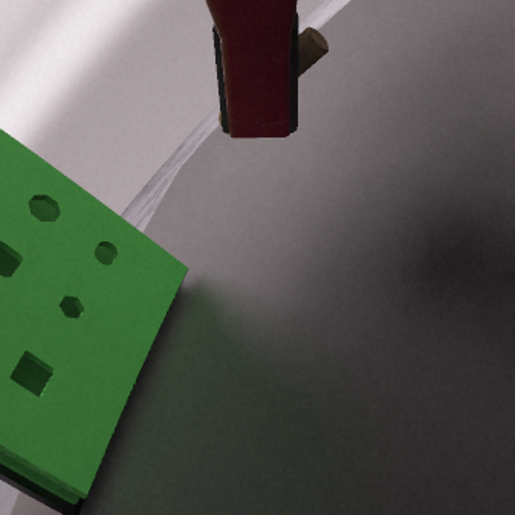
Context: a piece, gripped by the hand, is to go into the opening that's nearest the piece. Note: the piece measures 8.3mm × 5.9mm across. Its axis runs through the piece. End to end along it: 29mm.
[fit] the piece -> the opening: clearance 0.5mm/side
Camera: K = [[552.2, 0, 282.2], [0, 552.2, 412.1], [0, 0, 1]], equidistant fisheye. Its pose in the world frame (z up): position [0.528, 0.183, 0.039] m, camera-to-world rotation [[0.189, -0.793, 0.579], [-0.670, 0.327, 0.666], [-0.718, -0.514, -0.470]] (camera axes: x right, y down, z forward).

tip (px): (228, 122)
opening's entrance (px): (106, 252)
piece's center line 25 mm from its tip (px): (304, 50)
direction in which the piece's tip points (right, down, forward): [-0.67, 0.33, 0.66]
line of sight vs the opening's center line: 44 degrees
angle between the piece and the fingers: 42 degrees
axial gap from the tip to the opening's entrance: 6.1 cm
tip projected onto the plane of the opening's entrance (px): (103, 258)
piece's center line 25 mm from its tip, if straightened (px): (304, 50)
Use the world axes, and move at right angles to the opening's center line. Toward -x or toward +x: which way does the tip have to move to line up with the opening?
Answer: +x
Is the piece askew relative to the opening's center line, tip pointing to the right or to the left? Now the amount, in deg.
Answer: 0 degrees
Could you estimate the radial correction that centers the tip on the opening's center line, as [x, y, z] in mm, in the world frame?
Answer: [2.6, 0.0, 0.1]
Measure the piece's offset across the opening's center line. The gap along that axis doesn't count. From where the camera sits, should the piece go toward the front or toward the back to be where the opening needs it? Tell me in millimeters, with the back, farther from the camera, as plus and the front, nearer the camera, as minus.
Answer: +3 mm
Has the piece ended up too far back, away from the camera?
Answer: No
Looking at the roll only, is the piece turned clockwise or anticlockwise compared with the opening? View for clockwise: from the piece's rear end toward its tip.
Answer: anticlockwise
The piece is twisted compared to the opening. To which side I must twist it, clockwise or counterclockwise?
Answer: Clockwise
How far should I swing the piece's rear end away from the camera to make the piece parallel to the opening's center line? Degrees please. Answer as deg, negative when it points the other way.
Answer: 0
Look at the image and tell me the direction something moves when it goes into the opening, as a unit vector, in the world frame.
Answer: [0.00, 1.00, 0.00]
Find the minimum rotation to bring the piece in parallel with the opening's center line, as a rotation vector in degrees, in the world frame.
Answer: [0, 0, 0]
